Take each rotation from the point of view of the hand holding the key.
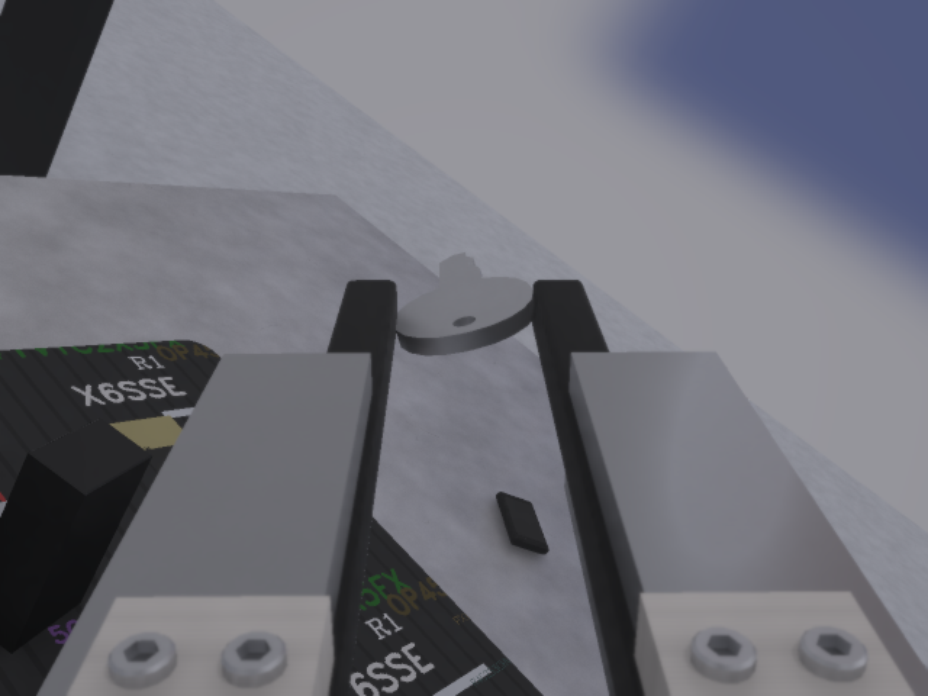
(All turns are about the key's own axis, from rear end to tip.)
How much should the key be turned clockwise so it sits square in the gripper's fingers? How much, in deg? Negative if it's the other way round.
13

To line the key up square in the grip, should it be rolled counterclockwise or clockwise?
clockwise
